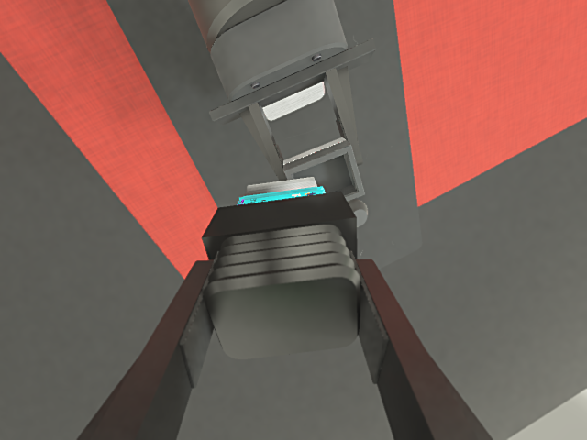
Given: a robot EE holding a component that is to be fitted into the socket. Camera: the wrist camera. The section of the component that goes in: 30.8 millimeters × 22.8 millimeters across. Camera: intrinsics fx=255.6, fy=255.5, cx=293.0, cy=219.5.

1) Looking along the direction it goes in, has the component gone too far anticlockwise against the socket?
No
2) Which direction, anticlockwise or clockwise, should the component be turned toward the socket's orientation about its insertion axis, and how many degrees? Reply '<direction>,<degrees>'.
anticlockwise,14
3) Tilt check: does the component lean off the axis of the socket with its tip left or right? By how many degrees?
0°
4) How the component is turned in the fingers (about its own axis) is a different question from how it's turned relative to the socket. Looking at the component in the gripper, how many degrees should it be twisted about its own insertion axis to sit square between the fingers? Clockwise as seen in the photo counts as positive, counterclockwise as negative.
8°
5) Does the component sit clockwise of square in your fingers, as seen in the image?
No
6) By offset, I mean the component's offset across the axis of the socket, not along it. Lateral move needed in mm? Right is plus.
23 mm
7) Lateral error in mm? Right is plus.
-23 mm
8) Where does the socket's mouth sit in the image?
(325, 183)
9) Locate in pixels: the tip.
(284, 202)
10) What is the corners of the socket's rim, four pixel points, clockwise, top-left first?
(292, 174), (346, 153), (357, 191), (306, 210)
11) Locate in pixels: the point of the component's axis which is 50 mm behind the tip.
(285, 264)
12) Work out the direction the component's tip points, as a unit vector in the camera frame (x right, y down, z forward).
[-0.04, -0.45, 0.89]
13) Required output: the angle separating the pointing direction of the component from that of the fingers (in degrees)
1°
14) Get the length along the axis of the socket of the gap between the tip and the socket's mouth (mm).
23 mm
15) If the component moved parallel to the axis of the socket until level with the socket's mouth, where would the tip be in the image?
(284, 186)
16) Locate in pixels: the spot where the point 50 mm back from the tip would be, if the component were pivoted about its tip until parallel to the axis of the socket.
(283, 265)
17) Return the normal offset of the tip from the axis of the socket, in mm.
24 mm
